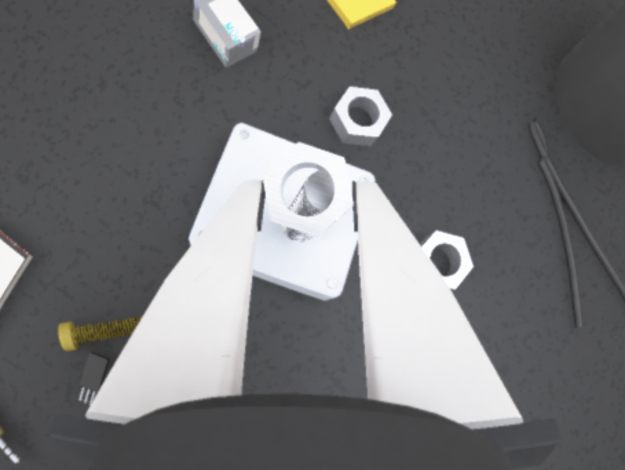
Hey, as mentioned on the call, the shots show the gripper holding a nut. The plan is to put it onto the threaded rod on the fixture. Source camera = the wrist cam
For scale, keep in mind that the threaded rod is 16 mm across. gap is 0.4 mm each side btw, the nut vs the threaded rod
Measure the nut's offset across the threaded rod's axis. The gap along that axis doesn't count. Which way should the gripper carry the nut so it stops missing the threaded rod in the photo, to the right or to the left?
It should carry it to the right.
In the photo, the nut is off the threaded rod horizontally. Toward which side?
The left side
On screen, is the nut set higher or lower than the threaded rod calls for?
lower
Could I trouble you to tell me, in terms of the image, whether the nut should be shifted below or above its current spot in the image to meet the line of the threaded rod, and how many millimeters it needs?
Above, 2.7 mm
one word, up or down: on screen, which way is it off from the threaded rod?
down
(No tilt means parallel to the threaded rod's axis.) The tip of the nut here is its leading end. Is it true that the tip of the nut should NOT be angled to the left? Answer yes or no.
no
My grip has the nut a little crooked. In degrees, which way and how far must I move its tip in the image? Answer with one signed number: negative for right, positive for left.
11.3°
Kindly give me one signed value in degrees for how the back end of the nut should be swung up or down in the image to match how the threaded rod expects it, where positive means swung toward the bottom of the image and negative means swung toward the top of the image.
-10.9°
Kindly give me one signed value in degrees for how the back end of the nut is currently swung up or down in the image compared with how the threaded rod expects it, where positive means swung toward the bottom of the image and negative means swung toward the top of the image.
+10.9°
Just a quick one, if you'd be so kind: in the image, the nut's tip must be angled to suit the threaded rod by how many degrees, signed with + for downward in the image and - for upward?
+10.9°
